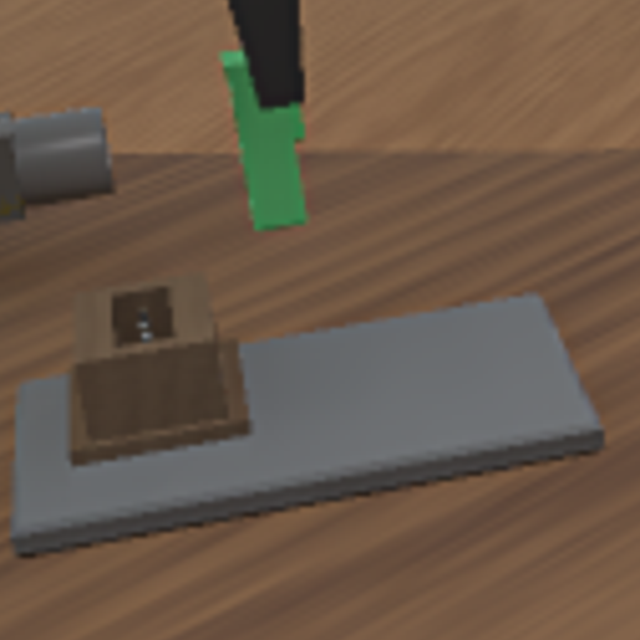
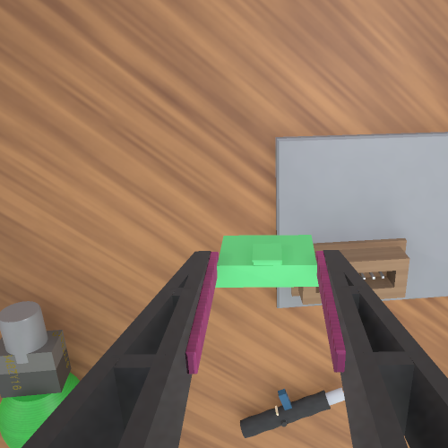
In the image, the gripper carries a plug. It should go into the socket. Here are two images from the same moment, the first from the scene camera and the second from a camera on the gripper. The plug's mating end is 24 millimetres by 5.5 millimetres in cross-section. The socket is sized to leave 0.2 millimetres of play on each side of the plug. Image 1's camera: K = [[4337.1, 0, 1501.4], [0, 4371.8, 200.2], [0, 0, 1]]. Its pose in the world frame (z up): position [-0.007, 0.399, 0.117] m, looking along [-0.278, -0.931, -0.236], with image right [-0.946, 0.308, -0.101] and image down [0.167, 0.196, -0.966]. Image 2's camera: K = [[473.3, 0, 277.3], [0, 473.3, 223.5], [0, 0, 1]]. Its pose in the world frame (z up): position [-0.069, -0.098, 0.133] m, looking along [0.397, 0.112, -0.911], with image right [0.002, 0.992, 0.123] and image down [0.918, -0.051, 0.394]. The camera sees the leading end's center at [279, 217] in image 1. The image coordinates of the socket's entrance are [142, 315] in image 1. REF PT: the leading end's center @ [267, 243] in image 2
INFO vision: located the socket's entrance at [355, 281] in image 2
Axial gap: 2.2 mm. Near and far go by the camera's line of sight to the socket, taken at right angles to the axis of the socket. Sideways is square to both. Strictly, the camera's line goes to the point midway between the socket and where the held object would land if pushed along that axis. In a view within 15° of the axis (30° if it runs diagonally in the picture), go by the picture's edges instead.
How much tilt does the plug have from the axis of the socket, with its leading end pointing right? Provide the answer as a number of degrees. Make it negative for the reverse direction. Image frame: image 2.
6
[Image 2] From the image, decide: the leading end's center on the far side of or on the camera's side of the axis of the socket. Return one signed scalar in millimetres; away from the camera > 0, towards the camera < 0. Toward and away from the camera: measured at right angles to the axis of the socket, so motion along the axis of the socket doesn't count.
-23.9
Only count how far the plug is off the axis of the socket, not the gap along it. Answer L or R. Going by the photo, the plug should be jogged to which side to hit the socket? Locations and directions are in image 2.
R
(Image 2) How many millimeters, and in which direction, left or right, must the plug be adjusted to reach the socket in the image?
19.4 mm, right
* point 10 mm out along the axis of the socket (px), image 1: [125, 221]
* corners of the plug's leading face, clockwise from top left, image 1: [251, 212], [301, 203], [308, 224], [255, 232]
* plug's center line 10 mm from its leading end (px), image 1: [263, 127]
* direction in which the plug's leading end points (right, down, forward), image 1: [0.14, 0.98, 0.13]
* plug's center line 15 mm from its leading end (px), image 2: [267, 270]
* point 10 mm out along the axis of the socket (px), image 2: [365, 299]
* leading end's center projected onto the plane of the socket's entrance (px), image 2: [266, 240]
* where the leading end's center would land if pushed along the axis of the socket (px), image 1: [282, 237]
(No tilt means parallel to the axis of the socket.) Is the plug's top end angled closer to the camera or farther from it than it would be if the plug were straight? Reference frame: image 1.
It's angled farther from the camera.
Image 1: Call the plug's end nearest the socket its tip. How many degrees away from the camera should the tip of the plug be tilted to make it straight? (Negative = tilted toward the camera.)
6°
